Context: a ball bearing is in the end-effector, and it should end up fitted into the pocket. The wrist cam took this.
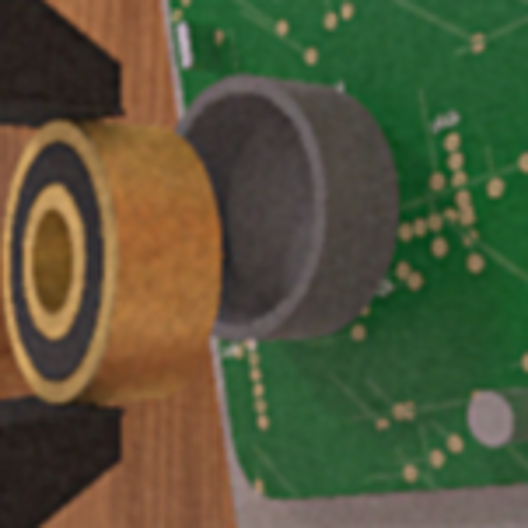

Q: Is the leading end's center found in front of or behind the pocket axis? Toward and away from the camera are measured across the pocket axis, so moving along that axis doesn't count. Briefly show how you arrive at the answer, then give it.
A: Leading end at (148, 262), pocket at (232, 209)
Gap along the axis ≈ 20.0 mm
Pushed straight in, it lands at (283, 262)
Its miss has a component of 52.7 px toward the viewer
Scale that way ≈ 5.2 px/mm
Offset = 52.7 / 5.2 = 10.1 mm
Final answer: In front
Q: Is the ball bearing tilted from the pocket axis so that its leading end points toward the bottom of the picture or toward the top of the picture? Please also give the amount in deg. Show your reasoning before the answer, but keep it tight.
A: Leading end at (148, 262)
10 mm back along its center line: (65, 261)
If it were straight, that would be at (69, 262)
The difference has a component of 0.5 px toward the top of the picture
At about 9.53 px/mm, that's 0.5 / 9.53 = 0.1 mm
Its back end leans asin(0.1 / 10) = 1° that way, so its leading end points toward the bottom of the picture
Final answer: Down, 1 degree
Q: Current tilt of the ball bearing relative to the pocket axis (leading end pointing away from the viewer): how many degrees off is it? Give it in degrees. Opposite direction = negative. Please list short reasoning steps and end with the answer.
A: Leading end at (148, 262)
10 mm back along its center line: (65, 261)
If it were straight, that would be at (69, 262)
The difference has a component of 5.2 px away from the viewer
At about 4.81 px/mm, that's 5.2 / 4.81 = 1.1 mm
Its back end leans asin(1.1 / 10) = 6° that way, so its leading end points toward the viewer
Final answer: -6
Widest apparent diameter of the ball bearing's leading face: 272 px
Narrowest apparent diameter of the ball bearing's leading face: 129 px
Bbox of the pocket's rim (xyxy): [165, 92, 312, 325]
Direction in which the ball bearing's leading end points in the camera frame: [0.87, 0.01, 0.50]
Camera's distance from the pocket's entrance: 13.2 cm
